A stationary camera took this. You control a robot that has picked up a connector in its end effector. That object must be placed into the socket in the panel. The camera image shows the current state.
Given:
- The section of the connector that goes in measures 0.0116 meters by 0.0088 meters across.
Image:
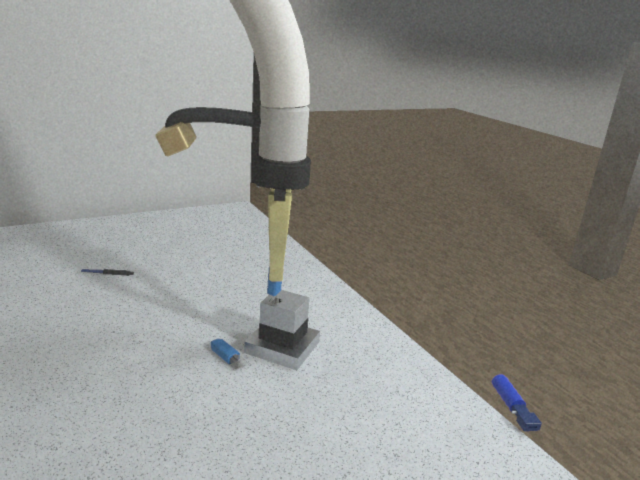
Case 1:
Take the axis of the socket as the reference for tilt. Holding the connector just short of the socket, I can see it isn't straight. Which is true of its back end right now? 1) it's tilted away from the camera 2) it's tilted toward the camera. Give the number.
2
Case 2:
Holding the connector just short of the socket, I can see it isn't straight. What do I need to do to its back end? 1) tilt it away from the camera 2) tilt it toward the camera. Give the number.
1
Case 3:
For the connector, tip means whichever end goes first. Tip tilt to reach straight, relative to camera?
7.7° toward the camera.
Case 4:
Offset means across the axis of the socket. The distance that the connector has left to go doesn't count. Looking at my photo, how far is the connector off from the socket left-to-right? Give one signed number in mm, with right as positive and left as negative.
-3.1 mm
